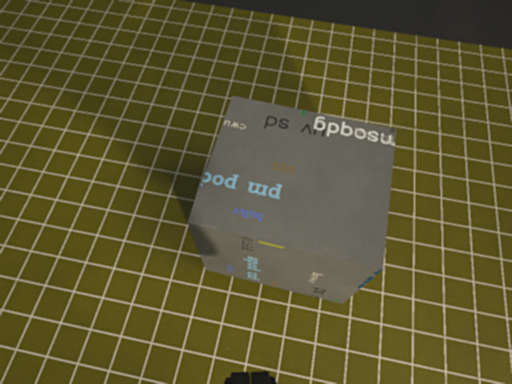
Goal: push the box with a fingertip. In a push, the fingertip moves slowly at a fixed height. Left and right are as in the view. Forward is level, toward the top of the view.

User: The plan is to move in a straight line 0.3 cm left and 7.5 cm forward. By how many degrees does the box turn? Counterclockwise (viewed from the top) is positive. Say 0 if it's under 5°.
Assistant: -16

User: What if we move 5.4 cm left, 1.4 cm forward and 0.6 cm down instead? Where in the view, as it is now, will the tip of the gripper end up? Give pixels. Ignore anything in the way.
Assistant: (119, 345)

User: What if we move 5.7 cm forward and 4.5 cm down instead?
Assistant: (250, 268)
